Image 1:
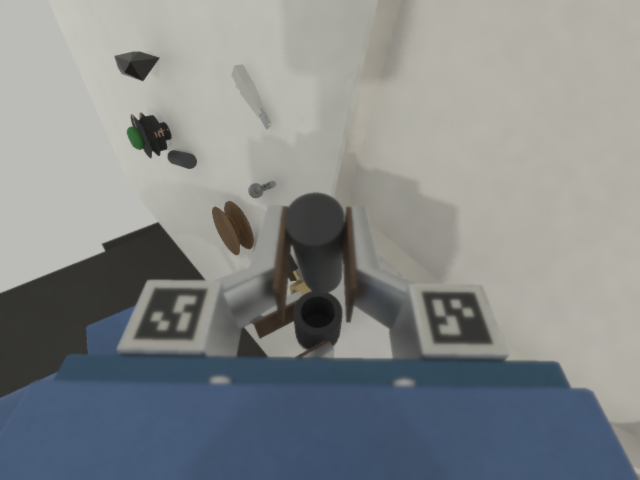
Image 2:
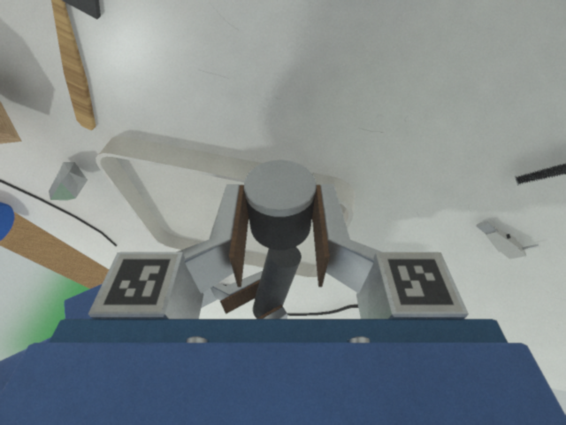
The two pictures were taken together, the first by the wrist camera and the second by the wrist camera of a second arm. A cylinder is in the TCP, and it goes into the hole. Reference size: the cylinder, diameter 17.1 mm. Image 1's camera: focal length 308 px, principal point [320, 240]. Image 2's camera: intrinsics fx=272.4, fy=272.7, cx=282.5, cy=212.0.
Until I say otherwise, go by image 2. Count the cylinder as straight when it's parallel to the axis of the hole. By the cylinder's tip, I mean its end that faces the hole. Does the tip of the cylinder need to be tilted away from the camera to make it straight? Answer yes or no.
no
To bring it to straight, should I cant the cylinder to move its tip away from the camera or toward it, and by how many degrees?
Tip toward the camera, 11.4°
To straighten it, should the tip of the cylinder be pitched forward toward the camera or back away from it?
The tip should be pitched forward toward the camera.
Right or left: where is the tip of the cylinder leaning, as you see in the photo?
right
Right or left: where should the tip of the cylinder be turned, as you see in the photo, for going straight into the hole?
left
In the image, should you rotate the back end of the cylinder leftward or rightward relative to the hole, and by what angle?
Rightward, 12.5°
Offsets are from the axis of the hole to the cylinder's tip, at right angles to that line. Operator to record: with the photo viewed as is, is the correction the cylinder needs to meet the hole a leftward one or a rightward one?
Leftward
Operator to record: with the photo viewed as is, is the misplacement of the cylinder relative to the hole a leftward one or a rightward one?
Rightward
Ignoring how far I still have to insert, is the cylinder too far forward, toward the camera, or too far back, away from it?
It's too far back.
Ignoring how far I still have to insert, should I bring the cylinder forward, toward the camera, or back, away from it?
I should bring it forward.
